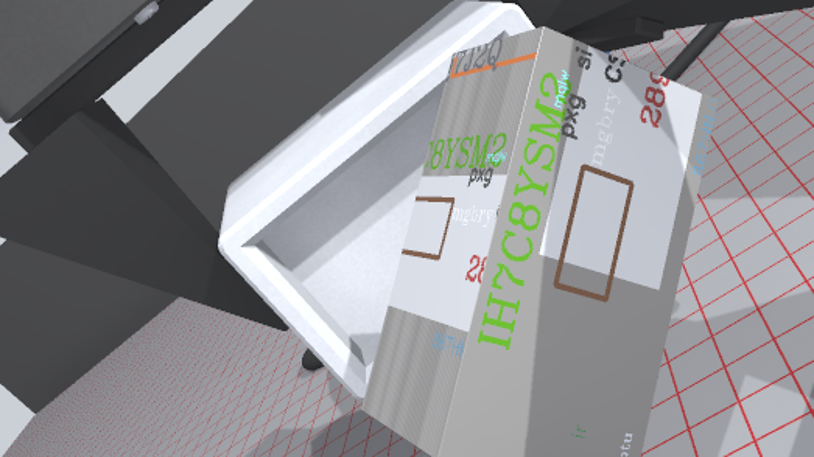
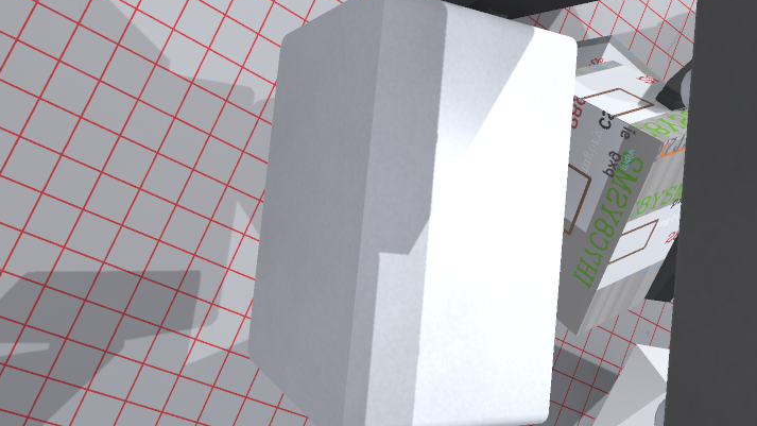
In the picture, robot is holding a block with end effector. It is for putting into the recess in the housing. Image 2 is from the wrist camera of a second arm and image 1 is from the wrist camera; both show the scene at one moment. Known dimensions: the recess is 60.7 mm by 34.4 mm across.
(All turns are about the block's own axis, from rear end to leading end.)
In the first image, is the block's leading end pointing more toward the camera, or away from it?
Away

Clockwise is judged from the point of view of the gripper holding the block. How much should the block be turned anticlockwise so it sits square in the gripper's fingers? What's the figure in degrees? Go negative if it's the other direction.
9.4

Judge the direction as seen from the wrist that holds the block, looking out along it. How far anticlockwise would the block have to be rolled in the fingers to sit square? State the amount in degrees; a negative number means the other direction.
9.4
